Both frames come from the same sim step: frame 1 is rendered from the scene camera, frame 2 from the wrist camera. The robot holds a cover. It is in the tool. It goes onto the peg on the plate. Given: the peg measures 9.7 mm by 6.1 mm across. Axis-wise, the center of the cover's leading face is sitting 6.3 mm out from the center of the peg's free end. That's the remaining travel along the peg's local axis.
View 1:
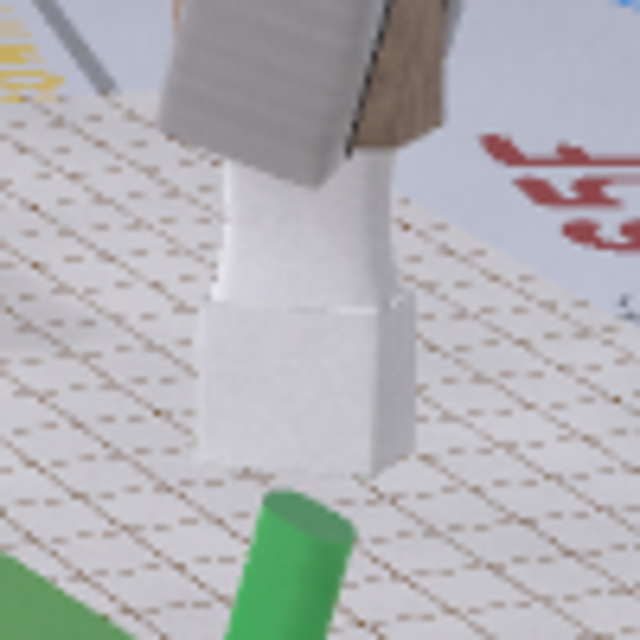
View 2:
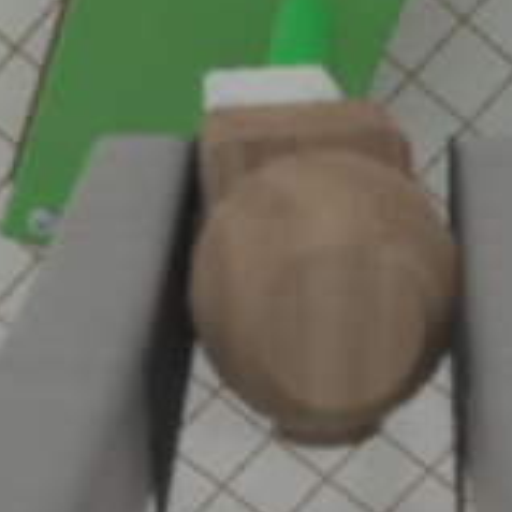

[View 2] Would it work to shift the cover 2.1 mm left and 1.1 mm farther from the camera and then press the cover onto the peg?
Not yet. That move goes the wrong way. Swing the cover's back end 7° left and 19° farther from the camera, pivoting on its leading end. Roll it 20° clockwise, as seen from its back end. Move the cover 2.1 mm right and 1.1 mm farther from the camera. Then guide it straight on.

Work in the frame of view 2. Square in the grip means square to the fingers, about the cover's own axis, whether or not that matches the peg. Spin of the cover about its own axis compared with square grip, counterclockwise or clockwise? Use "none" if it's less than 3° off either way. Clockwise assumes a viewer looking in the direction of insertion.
none
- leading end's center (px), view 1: (305,458)
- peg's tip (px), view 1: (309,516)
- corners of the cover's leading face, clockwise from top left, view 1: (192,466), (238,436), (417,449), (375,480)
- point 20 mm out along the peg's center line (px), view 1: (363,322)
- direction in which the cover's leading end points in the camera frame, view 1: [-0.01, 1.00, 0.02]
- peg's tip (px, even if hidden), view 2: (288,126)
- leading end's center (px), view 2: (267,143)
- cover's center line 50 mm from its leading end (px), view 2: (321,277)
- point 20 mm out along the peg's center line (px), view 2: (276,221)
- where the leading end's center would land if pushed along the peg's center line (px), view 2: (271,115)
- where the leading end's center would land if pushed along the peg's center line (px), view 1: (288,518)

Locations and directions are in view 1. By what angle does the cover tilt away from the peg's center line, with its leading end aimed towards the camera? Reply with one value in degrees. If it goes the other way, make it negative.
13

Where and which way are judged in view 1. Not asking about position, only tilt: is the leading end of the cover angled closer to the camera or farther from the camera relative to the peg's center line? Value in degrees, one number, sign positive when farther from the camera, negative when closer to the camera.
-13
